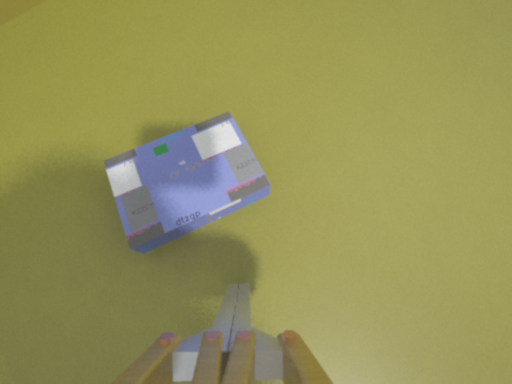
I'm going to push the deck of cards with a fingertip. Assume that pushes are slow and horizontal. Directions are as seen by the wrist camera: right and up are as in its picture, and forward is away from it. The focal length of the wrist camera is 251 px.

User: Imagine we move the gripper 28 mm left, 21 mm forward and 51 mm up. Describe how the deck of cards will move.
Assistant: It slides along with almost no turn.

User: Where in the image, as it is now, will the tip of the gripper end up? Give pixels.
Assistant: [196, 195]

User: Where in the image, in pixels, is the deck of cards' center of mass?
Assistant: [188, 178]
